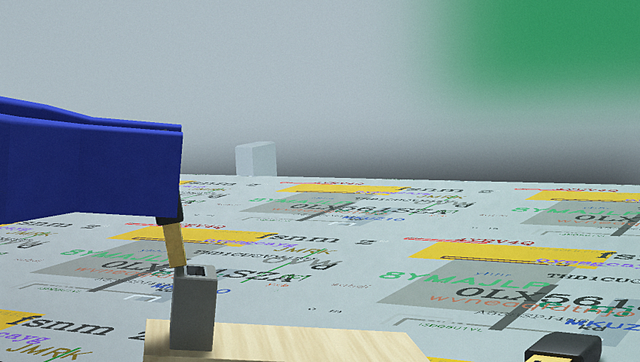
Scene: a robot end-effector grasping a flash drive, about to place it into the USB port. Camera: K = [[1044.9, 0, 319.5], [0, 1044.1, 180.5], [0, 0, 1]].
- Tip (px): [178, 262]
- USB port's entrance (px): [195, 270]
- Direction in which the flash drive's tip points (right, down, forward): [0.15, 0.98, 0.14]
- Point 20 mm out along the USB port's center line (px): [201, 197]
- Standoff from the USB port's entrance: 2 mm
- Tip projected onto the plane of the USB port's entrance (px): [177, 269]
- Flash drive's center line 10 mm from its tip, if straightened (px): [181, 226]

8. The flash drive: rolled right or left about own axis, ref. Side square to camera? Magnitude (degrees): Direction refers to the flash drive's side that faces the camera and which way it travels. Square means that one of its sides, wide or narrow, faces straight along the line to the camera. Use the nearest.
Left, 1°

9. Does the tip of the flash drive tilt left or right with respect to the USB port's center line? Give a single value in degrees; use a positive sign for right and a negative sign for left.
14

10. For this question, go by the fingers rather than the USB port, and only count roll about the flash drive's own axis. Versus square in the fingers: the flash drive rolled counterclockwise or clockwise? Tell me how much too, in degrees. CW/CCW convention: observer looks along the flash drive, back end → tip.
0°

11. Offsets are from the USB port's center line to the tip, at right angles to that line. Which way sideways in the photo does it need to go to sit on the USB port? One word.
right
